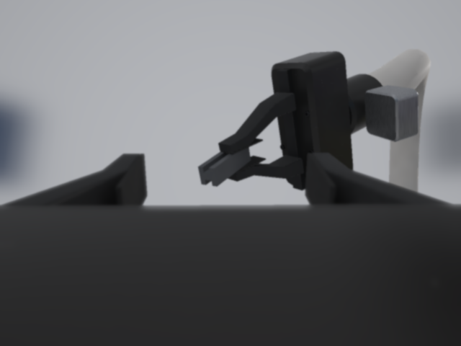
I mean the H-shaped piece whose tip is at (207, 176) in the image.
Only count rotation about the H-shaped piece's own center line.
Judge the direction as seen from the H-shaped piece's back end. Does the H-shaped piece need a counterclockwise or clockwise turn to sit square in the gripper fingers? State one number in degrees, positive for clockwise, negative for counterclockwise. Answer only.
2.1
